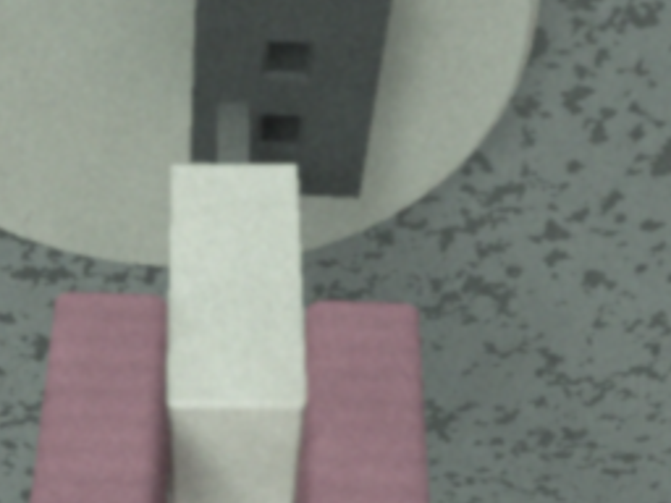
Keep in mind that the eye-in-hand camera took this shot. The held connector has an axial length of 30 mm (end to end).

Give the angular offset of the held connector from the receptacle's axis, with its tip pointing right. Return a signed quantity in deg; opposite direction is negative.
-2

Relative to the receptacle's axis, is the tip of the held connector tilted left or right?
left

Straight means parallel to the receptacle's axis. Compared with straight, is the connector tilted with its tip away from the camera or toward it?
It's tilted with its tip toward the camera.

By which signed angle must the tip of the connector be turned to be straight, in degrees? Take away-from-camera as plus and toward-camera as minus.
+3°

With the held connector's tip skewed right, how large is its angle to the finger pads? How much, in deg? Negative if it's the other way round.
-2

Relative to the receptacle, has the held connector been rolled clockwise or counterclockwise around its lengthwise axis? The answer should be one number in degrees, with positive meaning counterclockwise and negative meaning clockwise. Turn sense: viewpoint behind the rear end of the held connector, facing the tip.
2

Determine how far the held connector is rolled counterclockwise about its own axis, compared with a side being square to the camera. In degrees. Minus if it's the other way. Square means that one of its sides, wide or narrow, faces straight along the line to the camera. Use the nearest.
-1

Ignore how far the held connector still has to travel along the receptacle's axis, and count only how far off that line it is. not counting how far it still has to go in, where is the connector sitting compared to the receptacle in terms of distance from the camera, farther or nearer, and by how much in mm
farther, 0.7 mm

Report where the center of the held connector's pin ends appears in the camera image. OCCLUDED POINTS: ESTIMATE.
(231, 148)

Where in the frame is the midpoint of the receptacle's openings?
(283, 97)

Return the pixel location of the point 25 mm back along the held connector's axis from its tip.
(233, 410)

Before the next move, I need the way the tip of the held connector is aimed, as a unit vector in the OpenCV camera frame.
[-0.02, -0.83, 0.56]

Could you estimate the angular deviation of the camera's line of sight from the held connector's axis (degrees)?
48 degrees

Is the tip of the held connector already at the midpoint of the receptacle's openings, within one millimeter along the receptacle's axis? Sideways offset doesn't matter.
no

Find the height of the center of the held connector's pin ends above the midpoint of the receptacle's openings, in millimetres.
5.3 mm

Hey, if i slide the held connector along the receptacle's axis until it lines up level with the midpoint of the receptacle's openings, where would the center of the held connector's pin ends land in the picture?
(233, 102)

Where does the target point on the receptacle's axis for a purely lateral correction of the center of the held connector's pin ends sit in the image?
(283, 143)

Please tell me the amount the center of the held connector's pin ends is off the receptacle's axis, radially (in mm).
4.2 mm
